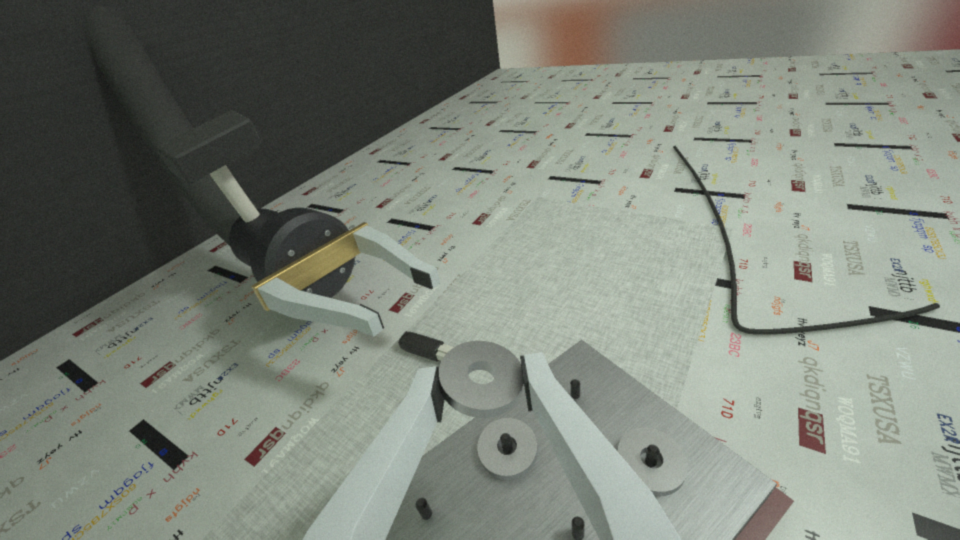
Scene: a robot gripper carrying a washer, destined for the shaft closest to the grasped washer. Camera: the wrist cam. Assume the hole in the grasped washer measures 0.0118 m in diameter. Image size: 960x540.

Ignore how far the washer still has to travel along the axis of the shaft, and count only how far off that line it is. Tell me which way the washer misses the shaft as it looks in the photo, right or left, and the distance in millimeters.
Left, 5.6 millimeters

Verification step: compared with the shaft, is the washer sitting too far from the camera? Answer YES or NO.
NO

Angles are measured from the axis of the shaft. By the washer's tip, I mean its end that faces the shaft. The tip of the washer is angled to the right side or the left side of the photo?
It is angled to the left side.
